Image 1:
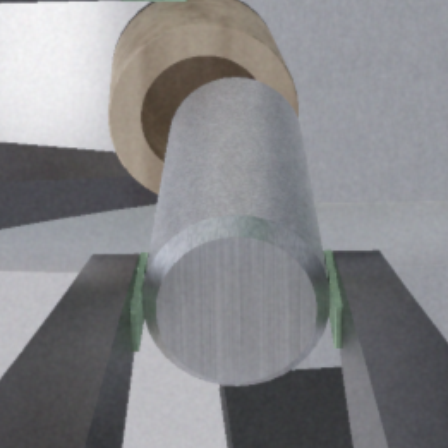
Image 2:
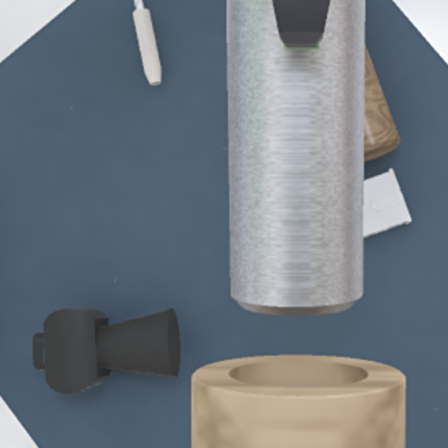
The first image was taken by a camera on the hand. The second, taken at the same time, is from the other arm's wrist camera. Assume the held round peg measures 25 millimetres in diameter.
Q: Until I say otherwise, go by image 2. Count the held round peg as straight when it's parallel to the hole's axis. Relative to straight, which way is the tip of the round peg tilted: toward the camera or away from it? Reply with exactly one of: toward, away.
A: away

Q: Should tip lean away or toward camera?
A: toward

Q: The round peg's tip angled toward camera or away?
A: away

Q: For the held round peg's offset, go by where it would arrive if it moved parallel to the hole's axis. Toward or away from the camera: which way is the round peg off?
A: Away from the camera

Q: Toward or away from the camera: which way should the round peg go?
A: Toward the camera

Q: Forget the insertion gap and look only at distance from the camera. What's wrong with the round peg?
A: Too far from the camera.
